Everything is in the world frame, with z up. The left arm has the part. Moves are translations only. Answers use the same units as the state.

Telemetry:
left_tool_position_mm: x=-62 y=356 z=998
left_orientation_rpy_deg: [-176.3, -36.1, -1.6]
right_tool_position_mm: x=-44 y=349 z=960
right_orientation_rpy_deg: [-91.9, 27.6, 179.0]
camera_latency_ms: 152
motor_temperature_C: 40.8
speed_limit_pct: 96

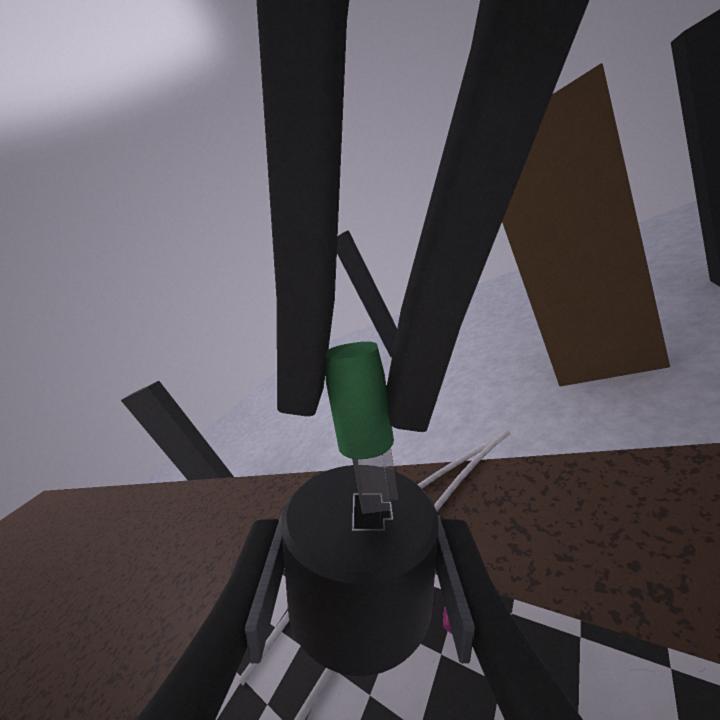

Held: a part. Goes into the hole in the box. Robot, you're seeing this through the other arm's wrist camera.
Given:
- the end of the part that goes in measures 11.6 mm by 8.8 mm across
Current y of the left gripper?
356
